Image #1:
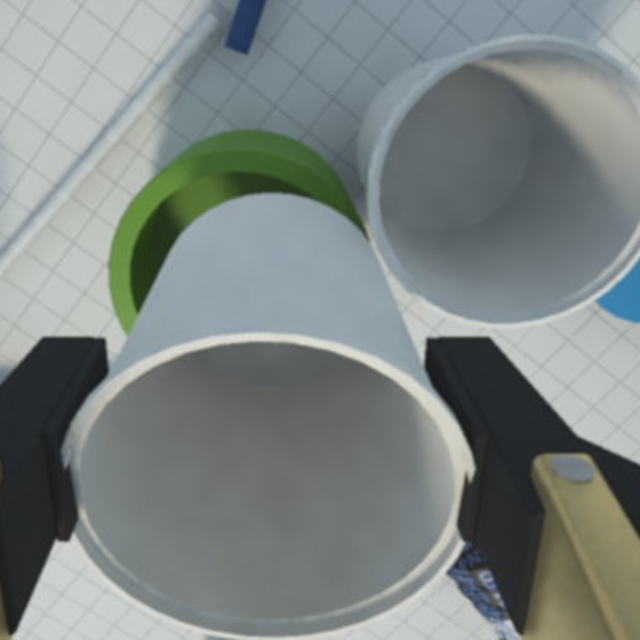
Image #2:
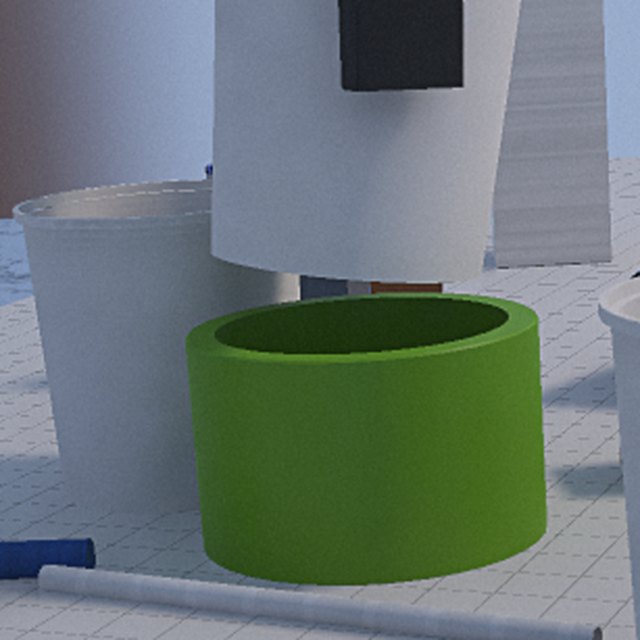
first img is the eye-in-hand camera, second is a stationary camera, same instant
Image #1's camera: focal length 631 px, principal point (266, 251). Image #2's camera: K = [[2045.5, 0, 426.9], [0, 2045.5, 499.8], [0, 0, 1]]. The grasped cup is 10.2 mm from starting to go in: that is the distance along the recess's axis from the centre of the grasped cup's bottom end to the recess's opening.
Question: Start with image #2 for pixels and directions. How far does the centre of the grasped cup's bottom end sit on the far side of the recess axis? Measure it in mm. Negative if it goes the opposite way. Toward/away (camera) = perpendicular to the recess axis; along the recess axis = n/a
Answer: 7.5
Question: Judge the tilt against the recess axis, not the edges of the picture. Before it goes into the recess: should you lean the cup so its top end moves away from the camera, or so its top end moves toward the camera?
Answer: toward
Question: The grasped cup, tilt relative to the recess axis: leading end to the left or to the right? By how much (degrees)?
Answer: Left, 8 degrees
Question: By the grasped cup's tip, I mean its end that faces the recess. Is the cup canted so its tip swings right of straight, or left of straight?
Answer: Left
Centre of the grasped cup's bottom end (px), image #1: (272, 297)
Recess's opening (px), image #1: (240, 282)
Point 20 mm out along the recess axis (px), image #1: (234, 315)
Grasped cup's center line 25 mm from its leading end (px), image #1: (270, 364)
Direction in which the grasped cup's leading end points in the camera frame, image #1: [0.03, -0.43, 0.90]
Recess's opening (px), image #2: (361, 323)
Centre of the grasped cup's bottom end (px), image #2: (346, 262)
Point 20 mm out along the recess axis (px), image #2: (354, 214)
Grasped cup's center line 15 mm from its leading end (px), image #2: (353, 180)
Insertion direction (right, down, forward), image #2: [0.06, 0.96, 0.27]
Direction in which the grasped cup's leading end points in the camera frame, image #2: [-0.09, 0.97, 0.23]
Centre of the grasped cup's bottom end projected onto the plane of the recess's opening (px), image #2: (350, 317)
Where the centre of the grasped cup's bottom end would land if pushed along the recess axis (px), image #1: (273, 282)
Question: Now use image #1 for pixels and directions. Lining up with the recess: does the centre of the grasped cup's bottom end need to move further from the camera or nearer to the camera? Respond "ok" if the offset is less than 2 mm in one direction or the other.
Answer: ok
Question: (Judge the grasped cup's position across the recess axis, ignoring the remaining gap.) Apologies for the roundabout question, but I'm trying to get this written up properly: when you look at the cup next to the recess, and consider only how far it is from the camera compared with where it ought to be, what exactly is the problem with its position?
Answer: It's too close to the camera
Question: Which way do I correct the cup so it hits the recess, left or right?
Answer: left
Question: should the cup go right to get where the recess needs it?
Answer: no
